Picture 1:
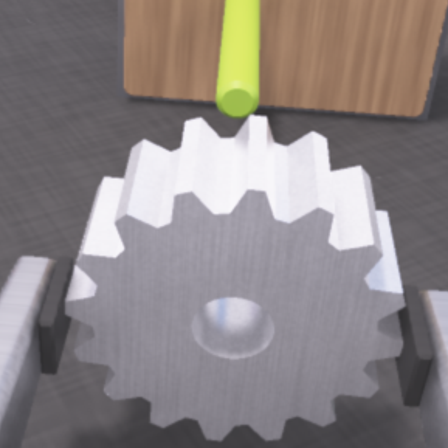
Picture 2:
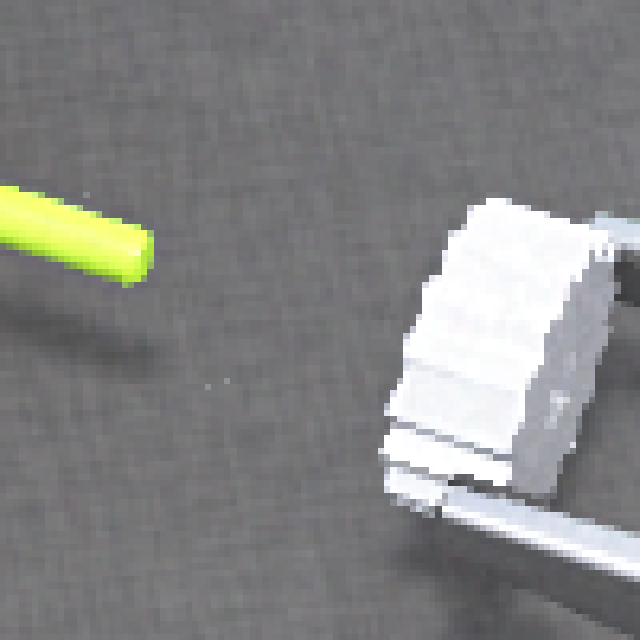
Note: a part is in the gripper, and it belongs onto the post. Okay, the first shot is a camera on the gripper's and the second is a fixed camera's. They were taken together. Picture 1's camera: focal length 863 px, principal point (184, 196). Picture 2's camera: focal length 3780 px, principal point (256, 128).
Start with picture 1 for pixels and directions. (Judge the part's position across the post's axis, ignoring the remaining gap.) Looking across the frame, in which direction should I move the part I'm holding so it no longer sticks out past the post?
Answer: To the left.
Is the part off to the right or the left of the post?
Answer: It's off to the right.
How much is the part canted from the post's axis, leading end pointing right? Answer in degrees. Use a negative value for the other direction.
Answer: 0
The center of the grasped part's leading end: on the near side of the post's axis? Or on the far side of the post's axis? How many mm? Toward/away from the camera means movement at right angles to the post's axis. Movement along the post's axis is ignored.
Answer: near side, 0.1 mm
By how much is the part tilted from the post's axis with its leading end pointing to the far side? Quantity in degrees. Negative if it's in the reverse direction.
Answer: 0
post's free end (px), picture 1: (237, 102)
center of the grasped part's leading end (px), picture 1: (236, 247)
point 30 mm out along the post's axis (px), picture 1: (233, 171)
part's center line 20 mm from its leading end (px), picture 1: (233, 324)
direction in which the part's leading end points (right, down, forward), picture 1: [0.08, -0.56, 0.82]
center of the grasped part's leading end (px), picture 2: (444, 350)
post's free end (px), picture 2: (144, 260)
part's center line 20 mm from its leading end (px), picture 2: (555, 386)
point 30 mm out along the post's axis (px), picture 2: (304, 311)
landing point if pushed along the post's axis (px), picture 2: (147, 254)
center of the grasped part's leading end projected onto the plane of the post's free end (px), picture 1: (243, 102)
